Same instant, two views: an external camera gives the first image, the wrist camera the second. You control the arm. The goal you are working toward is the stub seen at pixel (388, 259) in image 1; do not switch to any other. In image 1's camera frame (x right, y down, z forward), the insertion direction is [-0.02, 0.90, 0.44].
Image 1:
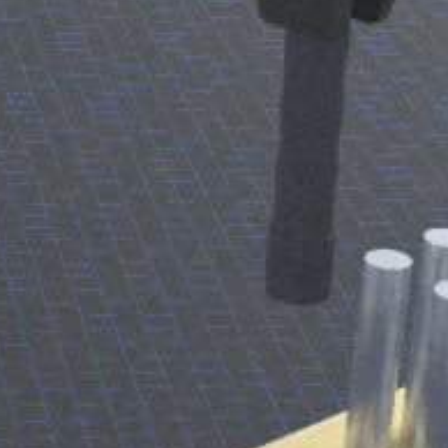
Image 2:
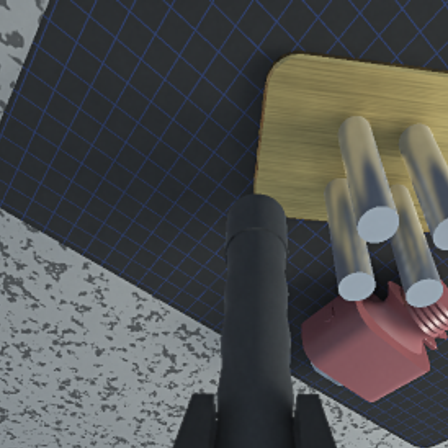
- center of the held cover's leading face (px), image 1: x=297, y=291
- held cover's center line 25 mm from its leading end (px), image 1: x=306, y=185
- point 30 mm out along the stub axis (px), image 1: x=402, y=136
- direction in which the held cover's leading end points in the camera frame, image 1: [0.00, 0.91, 0.42]
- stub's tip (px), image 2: x=378, y=225
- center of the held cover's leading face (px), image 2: x=256, y=221
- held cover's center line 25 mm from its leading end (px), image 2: x=256, y=283
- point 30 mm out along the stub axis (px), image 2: x=398, y=303
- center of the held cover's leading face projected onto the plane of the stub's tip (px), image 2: x=256, y=217
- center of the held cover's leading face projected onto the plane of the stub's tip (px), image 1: x=297, y=297
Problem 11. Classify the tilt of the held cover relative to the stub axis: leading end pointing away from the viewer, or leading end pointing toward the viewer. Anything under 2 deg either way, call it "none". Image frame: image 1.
none
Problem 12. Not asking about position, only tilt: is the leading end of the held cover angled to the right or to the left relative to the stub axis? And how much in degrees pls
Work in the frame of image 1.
1 deg right
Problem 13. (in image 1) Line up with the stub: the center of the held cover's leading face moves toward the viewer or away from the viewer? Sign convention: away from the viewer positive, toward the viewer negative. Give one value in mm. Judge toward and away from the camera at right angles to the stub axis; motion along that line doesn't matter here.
25.0
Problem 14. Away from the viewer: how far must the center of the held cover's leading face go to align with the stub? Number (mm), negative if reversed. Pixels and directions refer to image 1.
25.0
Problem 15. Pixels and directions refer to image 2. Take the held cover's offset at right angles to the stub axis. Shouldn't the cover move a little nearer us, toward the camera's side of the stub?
No
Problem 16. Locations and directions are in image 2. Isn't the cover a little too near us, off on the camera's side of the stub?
Yes
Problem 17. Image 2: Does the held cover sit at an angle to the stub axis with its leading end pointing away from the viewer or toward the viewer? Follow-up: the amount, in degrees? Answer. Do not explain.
1 deg away
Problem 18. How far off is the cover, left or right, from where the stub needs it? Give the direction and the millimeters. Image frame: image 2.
30.2 mm left
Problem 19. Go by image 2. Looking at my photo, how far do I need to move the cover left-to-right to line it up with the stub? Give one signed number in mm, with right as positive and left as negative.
+30.2 mm
